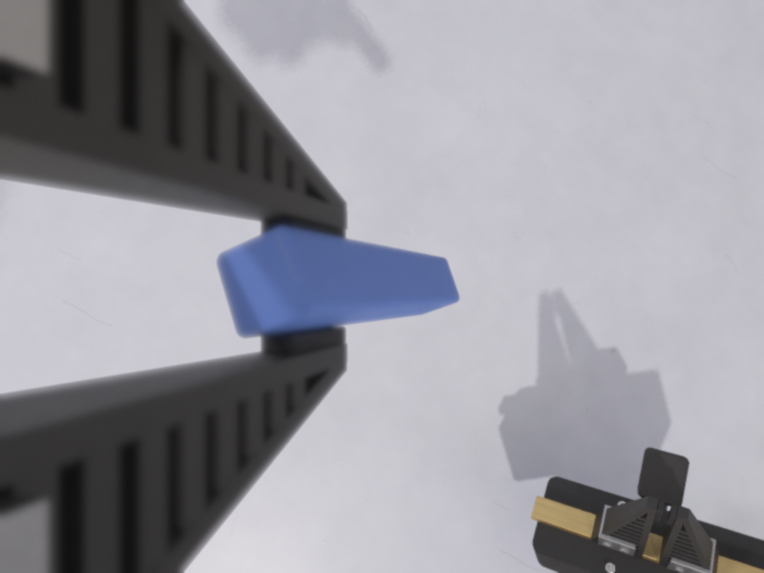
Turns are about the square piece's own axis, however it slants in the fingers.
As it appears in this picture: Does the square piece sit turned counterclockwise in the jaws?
yes

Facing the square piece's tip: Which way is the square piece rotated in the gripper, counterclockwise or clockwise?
clockwise

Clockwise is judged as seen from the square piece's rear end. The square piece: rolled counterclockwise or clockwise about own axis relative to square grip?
counterclockwise

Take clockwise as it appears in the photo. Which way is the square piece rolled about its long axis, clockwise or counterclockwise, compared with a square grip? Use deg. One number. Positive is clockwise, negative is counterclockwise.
-20
